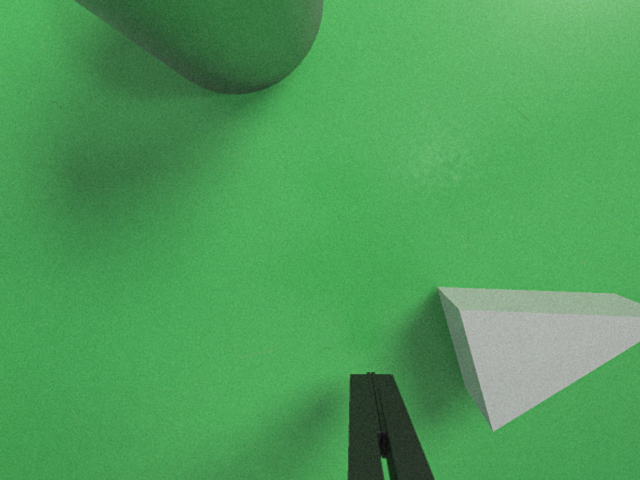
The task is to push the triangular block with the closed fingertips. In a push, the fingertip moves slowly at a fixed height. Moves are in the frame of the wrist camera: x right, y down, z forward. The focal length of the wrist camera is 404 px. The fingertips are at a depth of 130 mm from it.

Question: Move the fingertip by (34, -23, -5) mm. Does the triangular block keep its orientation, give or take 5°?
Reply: No

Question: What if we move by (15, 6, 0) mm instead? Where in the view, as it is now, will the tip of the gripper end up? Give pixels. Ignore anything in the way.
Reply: (418, 400)

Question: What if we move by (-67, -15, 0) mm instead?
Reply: (163, 334)
